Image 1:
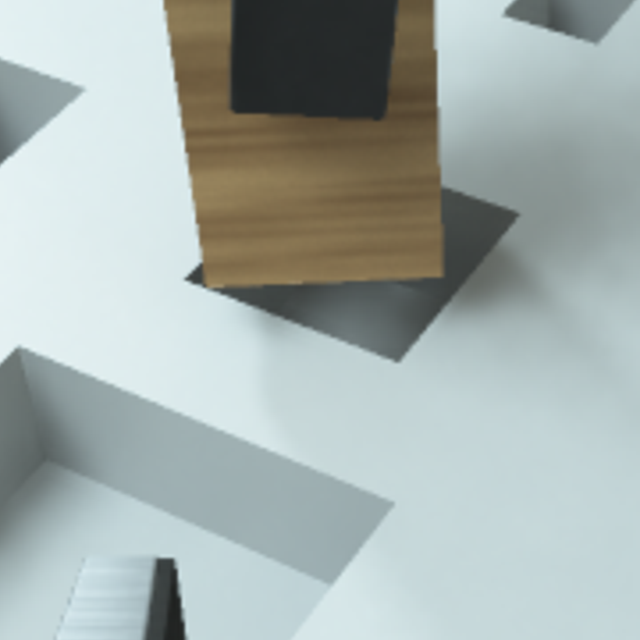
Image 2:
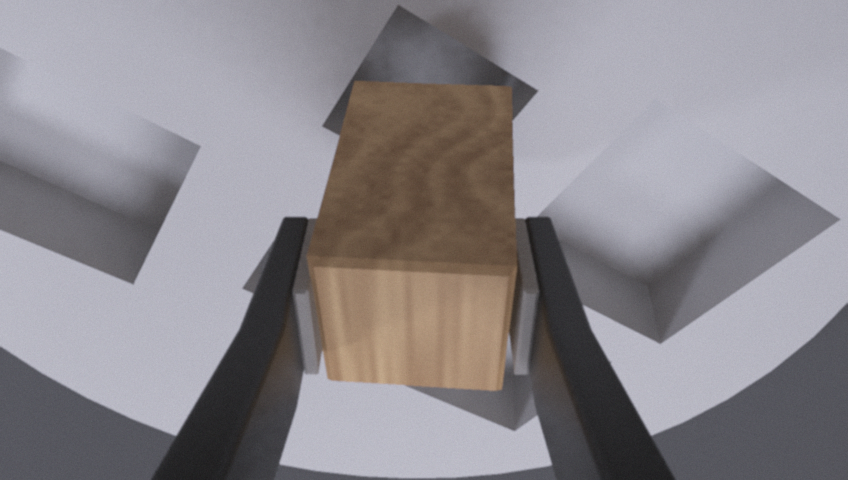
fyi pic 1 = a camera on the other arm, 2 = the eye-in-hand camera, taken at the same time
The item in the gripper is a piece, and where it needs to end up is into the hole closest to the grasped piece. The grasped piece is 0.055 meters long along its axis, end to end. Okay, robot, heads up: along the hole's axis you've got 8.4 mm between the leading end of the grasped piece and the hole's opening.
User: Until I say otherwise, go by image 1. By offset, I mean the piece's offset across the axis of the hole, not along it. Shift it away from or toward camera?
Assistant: Away
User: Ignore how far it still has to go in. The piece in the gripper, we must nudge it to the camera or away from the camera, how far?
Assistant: Away from the camera, 1.8 mm.
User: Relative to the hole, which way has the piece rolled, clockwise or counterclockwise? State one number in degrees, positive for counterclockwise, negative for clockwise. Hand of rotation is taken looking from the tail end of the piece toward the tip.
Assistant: 32
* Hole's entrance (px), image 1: x=354, y=246
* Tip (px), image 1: x=325, y=212
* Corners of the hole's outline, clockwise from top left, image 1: x=316, y=142, x=521, y=213, x=398, y=363, x=183, y=279
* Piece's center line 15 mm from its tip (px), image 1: x=318, y=128
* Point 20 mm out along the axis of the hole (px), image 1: x=347, y=138
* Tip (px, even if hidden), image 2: x=432, y=144
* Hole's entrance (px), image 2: x=426, y=109
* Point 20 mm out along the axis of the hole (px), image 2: x=420, y=161
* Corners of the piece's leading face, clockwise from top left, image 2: x=361, y=83, x=505, y=88, x=495, y=198, x=369, y=193
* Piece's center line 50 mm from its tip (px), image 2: x=414, y=313
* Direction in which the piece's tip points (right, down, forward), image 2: [0.07, -0.69, 0.72]
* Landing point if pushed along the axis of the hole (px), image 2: x=435, y=123
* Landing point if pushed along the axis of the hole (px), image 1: x=329, y=256
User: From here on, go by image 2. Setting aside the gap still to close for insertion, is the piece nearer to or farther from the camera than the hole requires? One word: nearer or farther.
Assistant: farther
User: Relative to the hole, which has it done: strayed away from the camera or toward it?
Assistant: away
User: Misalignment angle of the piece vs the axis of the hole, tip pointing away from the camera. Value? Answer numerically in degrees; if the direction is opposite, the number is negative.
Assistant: 0
